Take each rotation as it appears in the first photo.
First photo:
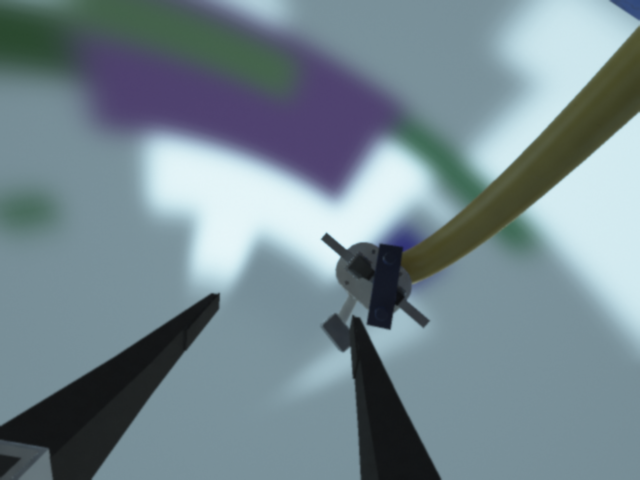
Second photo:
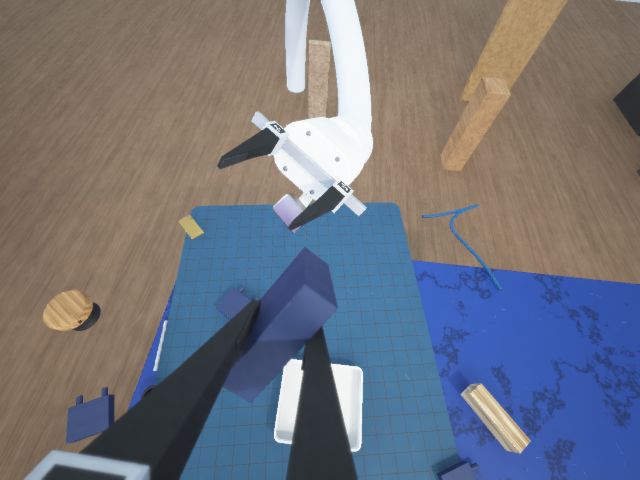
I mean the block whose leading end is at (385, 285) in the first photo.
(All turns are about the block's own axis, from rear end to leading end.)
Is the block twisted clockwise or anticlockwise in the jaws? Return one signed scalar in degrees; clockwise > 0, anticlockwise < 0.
-31
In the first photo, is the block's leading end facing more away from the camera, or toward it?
toward
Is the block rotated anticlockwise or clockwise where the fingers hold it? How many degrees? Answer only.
anticlockwise, 31 deg
